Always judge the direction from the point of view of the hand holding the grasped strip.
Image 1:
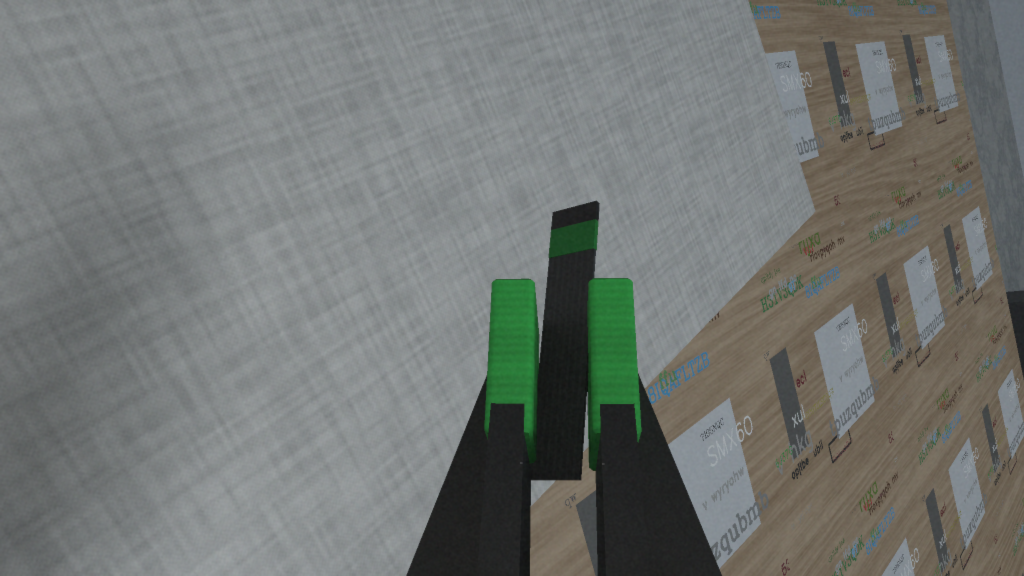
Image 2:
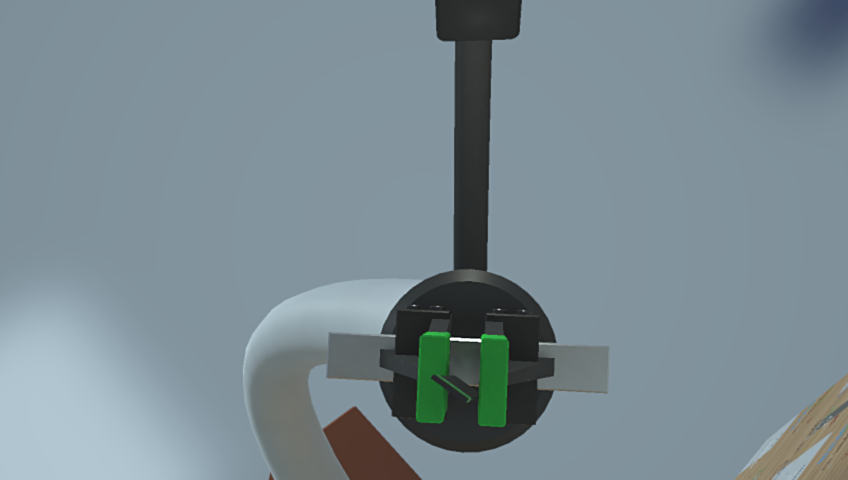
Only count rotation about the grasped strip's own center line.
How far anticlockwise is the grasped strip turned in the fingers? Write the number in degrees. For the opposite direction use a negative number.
32

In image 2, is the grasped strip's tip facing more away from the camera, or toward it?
toward

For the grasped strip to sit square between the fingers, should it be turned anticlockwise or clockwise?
clockwise
